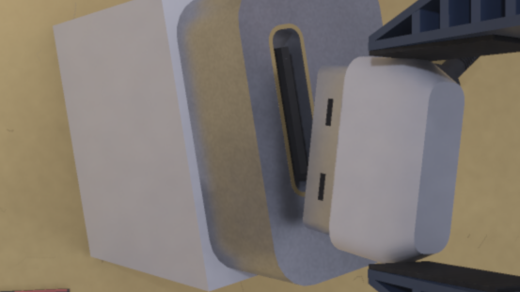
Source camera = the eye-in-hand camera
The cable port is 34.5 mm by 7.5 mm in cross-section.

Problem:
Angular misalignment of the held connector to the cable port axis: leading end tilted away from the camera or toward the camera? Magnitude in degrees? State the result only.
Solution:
toward, 2°
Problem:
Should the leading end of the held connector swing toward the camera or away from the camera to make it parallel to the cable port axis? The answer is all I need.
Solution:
away
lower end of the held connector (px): x=321, y=147
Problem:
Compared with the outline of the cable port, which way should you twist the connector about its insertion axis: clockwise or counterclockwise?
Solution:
Twist it counterclockwise.
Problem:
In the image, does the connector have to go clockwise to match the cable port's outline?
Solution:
No.
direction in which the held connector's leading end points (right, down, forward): [-0.47, -0.08, 0.88]
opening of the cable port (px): x=297, y=110
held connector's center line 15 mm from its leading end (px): x=382, y=158
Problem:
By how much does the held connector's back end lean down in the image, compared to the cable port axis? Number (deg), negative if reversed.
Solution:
7
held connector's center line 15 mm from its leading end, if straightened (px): x=379, y=147
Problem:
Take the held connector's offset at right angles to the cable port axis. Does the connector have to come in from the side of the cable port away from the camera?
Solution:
Yes
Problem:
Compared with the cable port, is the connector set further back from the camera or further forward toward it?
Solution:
Further back
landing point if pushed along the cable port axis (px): x=303, y=146
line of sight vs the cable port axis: 42°
